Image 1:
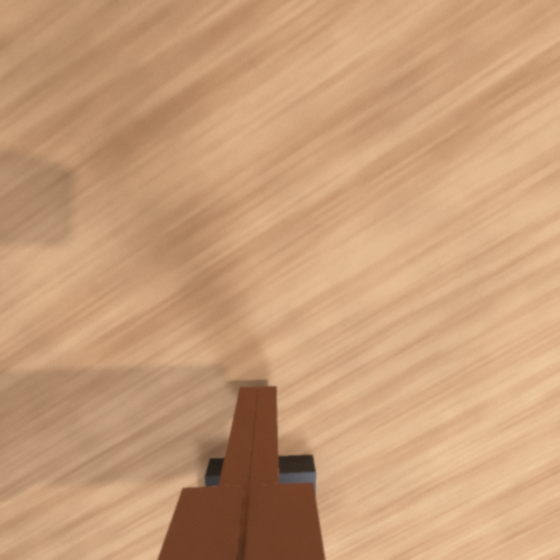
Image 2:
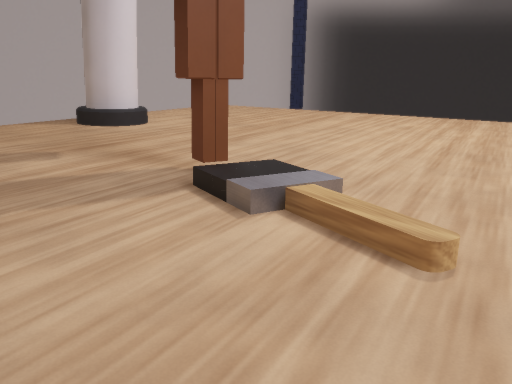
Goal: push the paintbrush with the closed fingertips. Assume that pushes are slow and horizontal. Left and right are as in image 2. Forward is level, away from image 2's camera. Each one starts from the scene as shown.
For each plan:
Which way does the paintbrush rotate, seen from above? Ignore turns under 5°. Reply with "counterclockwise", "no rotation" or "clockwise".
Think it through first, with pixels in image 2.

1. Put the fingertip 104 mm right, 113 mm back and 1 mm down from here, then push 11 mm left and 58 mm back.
Center of mass: (290, 192)
Path: (398, 207) to (413, 250)
Looking along the push, its line passes 55 mm left of the center of mass.
Pushing on the left turns it clockwise.
Answer: clockwise

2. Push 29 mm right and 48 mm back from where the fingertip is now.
Center of mass: (290, 192)
Path: (209, 159) to (248, 174)
The line of the push goes through the center of mass.
That leaves almost no lever to turn it.
Answer: no rotation

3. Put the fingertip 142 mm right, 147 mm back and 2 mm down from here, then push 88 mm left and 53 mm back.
Center of mass: (290, 192)
Path: (510, 234) to (321, 284)
Looking along the push, its line passes 97 mm left of the center of mass.
Pushing on the left turns it clockwise.
Answer: clockwise

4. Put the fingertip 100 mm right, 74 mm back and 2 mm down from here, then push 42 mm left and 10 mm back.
Center of mass: (290, 192)
Path: (371, 189) to (300, 192)
Looking along the push, its line passes 2 mm right of the center of mass.
That leaves almost no lever to turn it.
Answer: no rotation

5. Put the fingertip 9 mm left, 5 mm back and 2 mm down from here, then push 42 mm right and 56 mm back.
Center of mass: (290, 192)
Path: (196, 163) to (254, 182)
The line of the push goes through the center of mass.
That leaves almost no lever to turn it.
Answer: no rotation

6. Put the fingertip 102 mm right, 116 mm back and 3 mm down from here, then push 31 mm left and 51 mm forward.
Center of mass: (290, 192)
Path: (395, 213) to (320, 187)
Looking along the push, its line passes 28 mm right of the center of mass.
Pushing on the right turns it counterclockwise.
Answer: counterclockwise

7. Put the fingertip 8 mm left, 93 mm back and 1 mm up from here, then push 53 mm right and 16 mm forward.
Center of mass: (290, 192)
Path: (178, 188) to (277, 183)
Looking along the push, its line passes 12 mm left of the center of mass.
Pushing on the left turns it clockwise.
Answer: clockwise

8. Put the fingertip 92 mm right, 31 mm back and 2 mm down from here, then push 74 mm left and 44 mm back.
Center of mass: (290, 192)
Path: (343, 173) to (229, 187)
Looking along the push, its line passes 29 mm right of the center of mass.
Pushing on the right turns it counterclockwise.
Answer: counterclockwise
